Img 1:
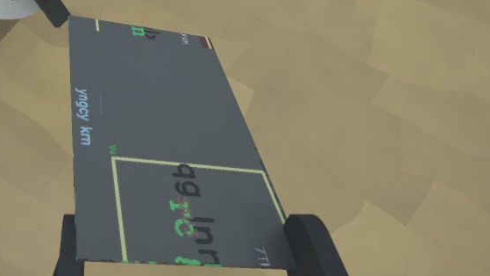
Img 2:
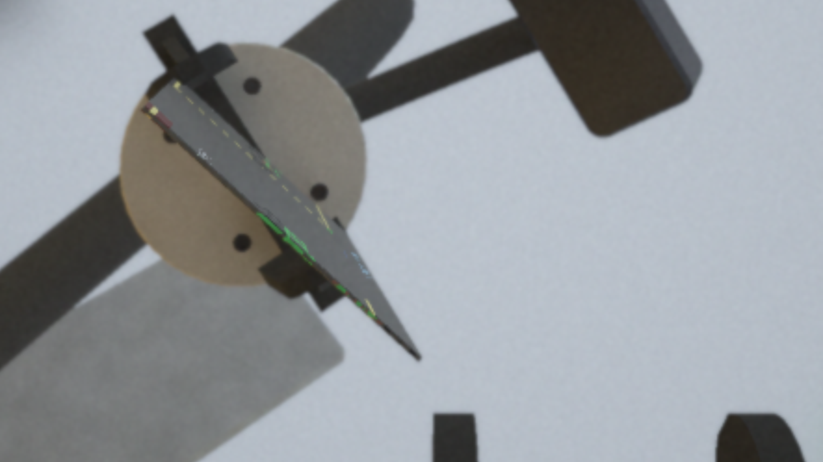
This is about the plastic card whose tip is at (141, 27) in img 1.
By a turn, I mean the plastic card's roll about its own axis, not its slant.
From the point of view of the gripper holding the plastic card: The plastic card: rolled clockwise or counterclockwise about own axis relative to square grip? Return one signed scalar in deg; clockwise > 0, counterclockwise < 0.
14
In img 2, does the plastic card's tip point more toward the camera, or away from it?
toward
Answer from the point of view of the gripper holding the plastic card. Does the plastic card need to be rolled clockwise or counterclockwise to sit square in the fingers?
counterclockwise
